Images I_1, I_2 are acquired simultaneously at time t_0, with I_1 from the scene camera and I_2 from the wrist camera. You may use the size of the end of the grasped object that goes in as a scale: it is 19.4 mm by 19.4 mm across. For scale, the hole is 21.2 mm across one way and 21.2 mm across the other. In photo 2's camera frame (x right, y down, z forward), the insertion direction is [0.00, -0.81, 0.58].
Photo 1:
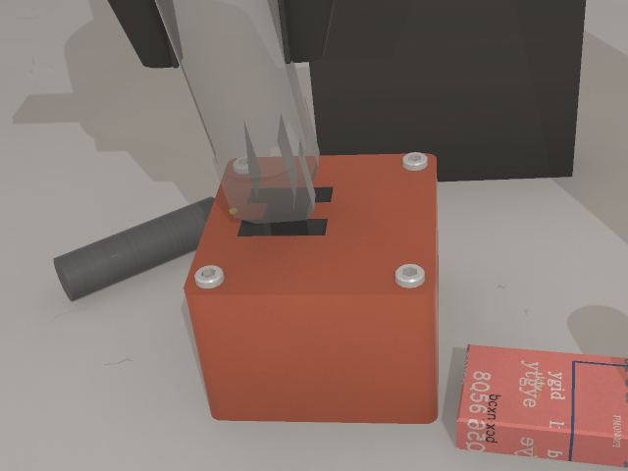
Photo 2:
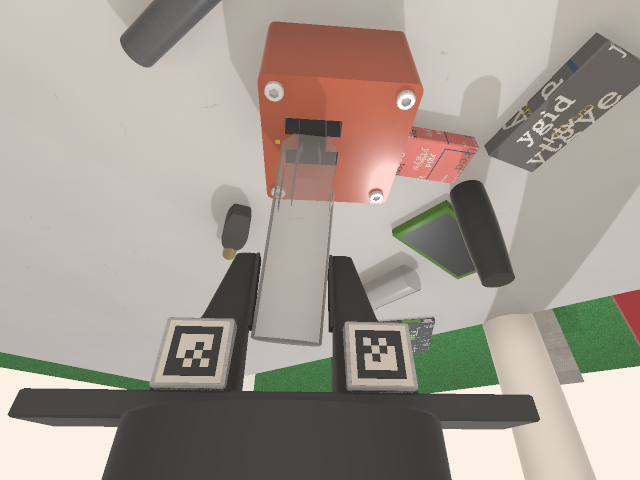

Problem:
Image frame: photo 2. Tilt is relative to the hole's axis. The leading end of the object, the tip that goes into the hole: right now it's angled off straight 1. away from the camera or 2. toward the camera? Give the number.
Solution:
2
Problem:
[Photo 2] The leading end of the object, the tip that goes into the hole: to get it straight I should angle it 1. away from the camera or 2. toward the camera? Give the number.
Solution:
1
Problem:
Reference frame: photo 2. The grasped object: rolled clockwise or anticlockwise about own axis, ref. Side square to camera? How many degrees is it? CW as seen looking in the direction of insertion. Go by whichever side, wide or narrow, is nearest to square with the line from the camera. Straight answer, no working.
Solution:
3 degrees anticlockwise
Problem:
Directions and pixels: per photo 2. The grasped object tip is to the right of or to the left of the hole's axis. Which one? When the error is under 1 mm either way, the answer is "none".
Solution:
none
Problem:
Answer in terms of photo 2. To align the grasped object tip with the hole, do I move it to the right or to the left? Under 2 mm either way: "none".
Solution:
none
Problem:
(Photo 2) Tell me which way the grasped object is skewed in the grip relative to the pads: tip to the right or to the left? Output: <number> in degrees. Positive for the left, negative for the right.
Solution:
-4
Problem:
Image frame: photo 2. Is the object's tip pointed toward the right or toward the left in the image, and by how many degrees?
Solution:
Toward the right, 5°
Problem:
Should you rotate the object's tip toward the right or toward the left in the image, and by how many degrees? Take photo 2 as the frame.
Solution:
Toward the left, 5°
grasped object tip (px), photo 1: (283, 202)
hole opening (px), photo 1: (286, 210)
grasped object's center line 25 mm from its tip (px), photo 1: (259, 129)
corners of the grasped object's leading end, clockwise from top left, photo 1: (261, 185), (310, 181), (306, 220), (255, 223)
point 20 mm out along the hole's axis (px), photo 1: (277, 140)
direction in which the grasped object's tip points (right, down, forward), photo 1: [0.19, 0.64, 0.75]
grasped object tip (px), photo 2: (310, 146)
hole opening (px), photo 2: (312, 143)
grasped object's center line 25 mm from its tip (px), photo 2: (303, 203)
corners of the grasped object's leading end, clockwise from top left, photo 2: (294, 133), (328, 137), (325, 157), (294, 154)
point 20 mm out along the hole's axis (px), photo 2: (311, 179)
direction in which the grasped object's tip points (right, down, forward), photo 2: [0.09, -0.93, 0.36]
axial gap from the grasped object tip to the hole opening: 0.22 cm
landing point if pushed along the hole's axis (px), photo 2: (310, 142)
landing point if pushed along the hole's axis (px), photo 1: (284, 210)
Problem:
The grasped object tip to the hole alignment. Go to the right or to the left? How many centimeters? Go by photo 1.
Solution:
0.05 cm right
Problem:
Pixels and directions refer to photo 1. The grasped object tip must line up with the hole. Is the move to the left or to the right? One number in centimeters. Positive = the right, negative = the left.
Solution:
0.05
